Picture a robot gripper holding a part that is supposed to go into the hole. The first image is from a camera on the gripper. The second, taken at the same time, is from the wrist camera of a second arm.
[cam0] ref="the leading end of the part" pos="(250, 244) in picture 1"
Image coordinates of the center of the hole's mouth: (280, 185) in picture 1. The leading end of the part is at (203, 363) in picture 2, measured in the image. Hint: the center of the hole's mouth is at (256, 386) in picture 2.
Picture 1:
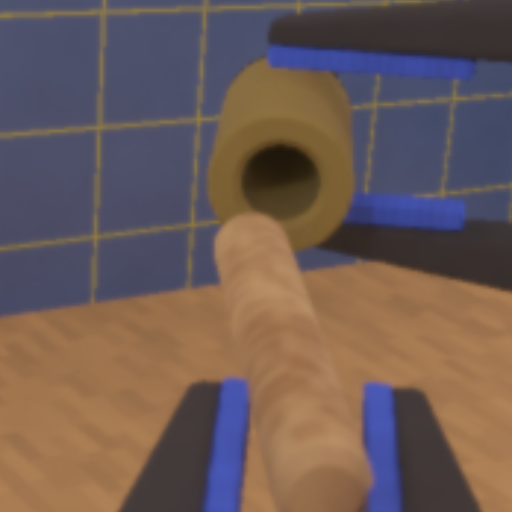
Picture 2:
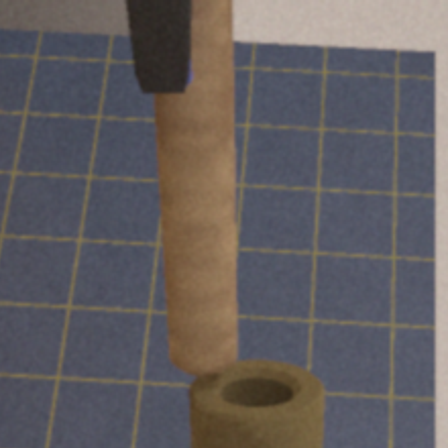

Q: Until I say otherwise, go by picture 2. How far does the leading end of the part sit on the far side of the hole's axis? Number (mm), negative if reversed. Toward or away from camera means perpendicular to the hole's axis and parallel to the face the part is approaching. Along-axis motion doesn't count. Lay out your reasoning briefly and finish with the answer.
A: Picture 2: tip at (203, 363), hole at (256, 386)
Picture 1: tip at (250, 244), hole at (280, 185)
Let g be the gap along the axis, d the offset away from picture 2's camera, and s the offset to the right in picture 2
s ≈ -5.7 mm
In picture 2 it looks 2.6 mm out along the axis: 0.9 g + 0.44 d + 0.01 s = 2.6
In picture 1 it looks -2.5 mm across the axis (right is positive): -1.0 d - 0.09 s = -2.5
Solving: g = 1.5 mm, d = 3.0 mm
=> +3.0
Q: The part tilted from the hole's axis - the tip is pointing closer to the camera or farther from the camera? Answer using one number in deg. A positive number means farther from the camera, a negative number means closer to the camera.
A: +9
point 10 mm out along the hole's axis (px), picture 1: (277, 219)
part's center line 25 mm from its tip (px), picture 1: (280, 346)
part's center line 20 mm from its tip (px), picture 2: (197, 192)
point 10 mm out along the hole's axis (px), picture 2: (256, 299)
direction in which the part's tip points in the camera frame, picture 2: [-0.01, 0.77, 0.64]
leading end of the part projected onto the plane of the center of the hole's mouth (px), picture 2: (204, 375)
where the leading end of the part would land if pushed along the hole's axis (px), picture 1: (250, 239)
